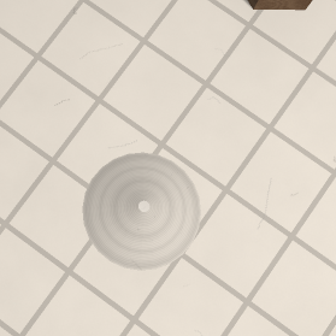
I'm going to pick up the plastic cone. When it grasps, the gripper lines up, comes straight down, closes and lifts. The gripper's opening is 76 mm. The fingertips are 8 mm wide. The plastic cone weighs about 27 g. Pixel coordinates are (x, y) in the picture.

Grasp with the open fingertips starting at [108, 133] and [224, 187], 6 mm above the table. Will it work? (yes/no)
no
